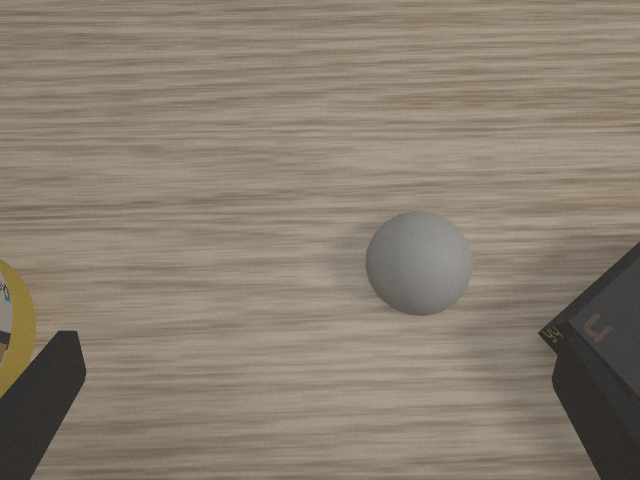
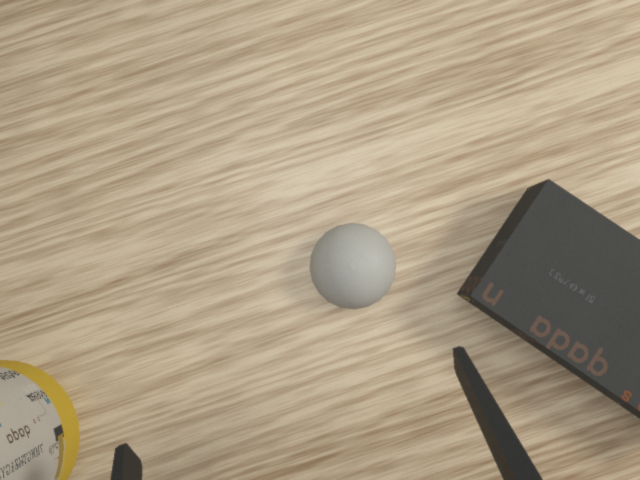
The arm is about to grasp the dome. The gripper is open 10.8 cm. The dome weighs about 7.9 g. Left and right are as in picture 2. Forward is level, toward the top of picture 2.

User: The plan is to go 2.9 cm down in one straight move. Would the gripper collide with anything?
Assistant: No.
